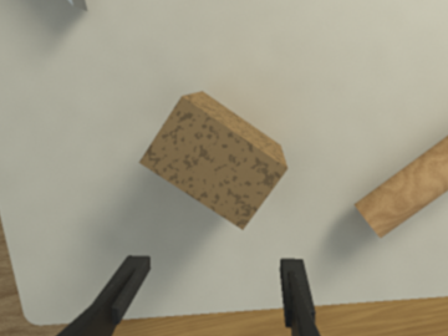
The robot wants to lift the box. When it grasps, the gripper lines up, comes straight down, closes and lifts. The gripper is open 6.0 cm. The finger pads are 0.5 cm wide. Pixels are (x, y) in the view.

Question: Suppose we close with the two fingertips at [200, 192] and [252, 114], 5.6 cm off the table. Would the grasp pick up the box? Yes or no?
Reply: Yes
